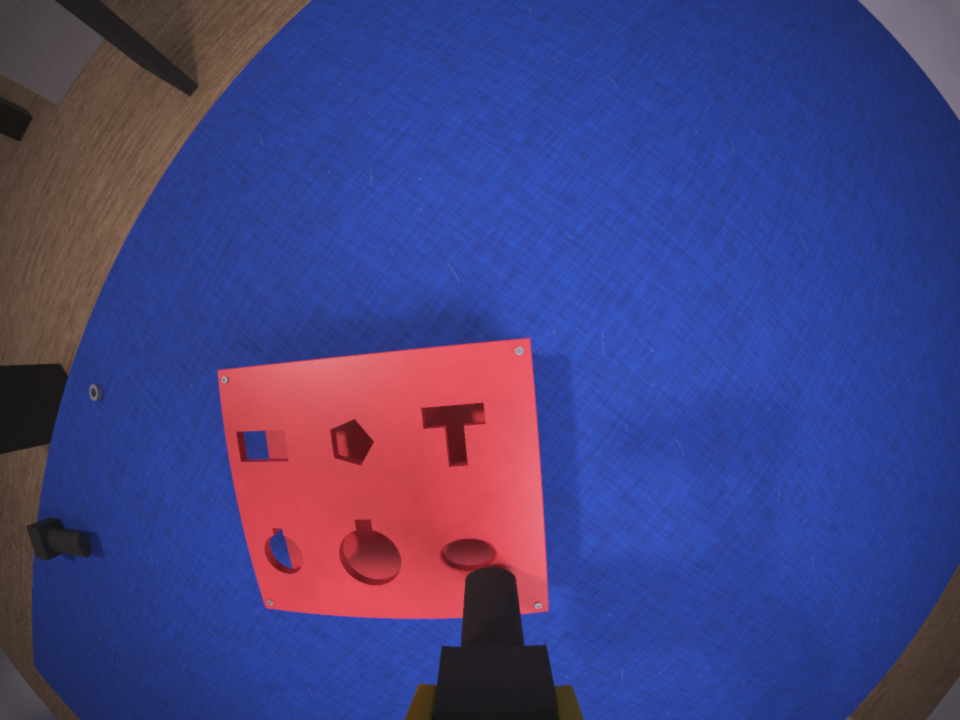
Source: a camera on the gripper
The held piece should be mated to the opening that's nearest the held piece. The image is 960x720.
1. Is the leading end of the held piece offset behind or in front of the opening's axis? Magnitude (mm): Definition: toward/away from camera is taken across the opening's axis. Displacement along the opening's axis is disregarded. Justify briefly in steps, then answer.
Tip at (490,579), opening at (468,555)
Gap along the axis ≈ 5.1 mm
Pushed straight in, it lands at (490,574)
Its miss has a component of 17.1 px away from the viewer
Scale that way ≈ 1.68 px/mm
Offset = 17.1 / 1.68 = 10.2 mm
Answer: behind, 10.2 mm
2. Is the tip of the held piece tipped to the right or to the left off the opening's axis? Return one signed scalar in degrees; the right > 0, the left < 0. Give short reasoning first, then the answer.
Tip at (490,579)
50 mm back along its center line: (492,645)
If it were straight, that would be at (489,640)
The difference has a component of 3.9 px to the right
At about 2.55 px/mm, that's 3.9 / 2.55 = 1.5 mm
Its rear end leans asin(1.5 / 50) = 2° that way, so its tip points to the left
Answer: -2
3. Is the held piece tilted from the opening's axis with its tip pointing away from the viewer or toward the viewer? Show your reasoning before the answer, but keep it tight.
If it were straight, the held piece would be seen about 31° from end-on
It's seen about 34° from end-on
Its rear end leans 34 - 31 = 3° away from the viewer, so its tip points toward the viewer
Answer: toward
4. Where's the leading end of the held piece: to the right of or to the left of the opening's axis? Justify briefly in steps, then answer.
Tip at (490,579), opening at (468,555)
Gap along the axis ≈ 5.1 mm
Pushed straight in, it lands at (490,574)
Its miss has a component of 23.4 px to the right
Scale that way ≈ 1.99 px/mm
Offset = 23.4 / 1.99 = 11.8 mm
Answer: right
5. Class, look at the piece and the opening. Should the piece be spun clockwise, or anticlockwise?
anticlockwise
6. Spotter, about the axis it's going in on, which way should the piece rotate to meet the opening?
Counterclockwise
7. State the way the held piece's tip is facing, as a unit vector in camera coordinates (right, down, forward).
[0.01, -0.08, 1.00]
